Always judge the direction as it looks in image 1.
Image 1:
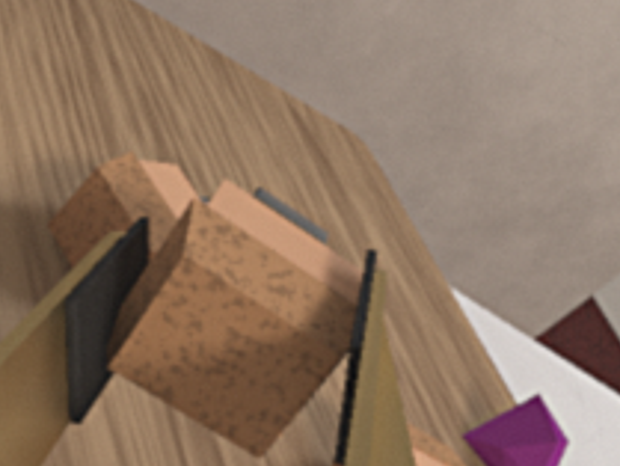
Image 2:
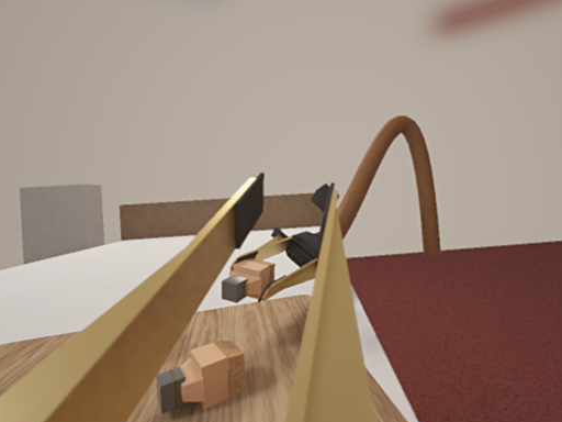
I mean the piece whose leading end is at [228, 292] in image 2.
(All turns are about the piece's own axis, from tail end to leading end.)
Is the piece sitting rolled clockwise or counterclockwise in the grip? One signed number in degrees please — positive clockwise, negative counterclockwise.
28.2
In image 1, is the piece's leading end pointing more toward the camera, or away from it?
Away
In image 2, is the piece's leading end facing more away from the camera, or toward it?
Toward
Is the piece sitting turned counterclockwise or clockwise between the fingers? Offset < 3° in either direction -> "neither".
Clockwise
